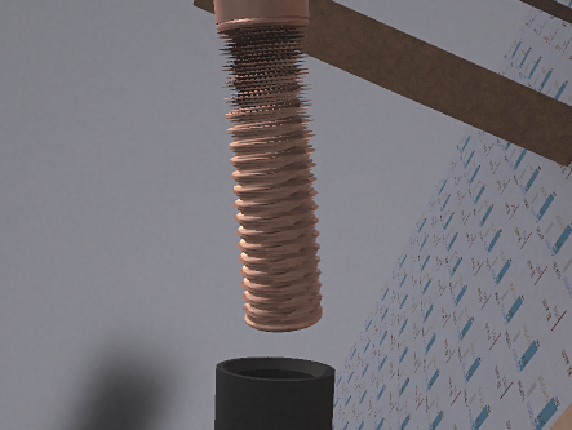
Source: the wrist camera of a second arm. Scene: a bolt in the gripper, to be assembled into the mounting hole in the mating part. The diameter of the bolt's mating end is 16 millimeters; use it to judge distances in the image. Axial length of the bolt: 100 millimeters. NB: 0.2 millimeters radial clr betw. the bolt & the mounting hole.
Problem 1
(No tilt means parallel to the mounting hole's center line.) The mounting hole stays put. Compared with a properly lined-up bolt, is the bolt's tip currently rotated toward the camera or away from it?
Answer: The tip is rotated 14° away from the camera.

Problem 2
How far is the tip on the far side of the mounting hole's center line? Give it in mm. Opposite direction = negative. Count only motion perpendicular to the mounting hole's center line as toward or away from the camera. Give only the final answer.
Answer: 4.6

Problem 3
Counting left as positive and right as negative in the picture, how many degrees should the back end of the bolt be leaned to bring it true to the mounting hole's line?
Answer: -6°

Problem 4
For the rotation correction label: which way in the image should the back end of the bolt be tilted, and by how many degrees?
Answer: Right, 6°
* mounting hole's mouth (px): [275, 367]
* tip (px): [283, 318]
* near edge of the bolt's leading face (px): [284, 332]
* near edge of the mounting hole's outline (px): [275, 376]
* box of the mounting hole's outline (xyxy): [233, 359, 318, 376]
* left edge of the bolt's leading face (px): [247, 320]
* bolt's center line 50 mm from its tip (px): [263, 40]
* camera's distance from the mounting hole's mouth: 12.2 cm
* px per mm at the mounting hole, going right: 5.2
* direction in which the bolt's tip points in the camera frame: [0.06, 0.92, 0.39]

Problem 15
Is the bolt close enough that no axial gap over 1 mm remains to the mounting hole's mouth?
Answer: no
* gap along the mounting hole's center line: 9.1 mm
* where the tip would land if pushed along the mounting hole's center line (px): [281, 363]
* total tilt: 15 degrees
